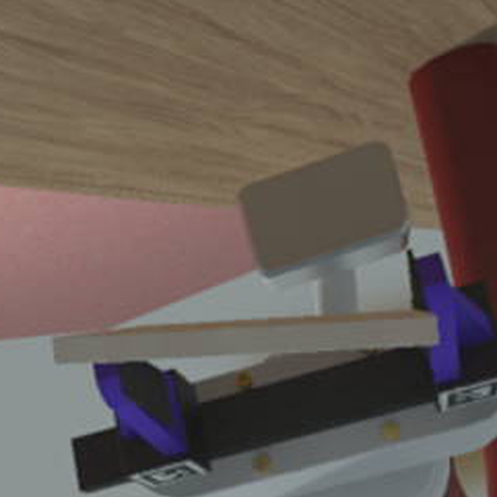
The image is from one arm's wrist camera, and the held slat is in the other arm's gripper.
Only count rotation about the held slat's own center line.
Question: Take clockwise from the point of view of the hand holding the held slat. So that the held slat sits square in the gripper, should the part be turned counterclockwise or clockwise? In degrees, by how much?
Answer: clockwise, 12 degrees
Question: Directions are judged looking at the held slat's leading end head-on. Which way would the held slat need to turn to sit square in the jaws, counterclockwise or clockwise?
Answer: counterclockwise
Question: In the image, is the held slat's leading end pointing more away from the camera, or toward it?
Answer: toward
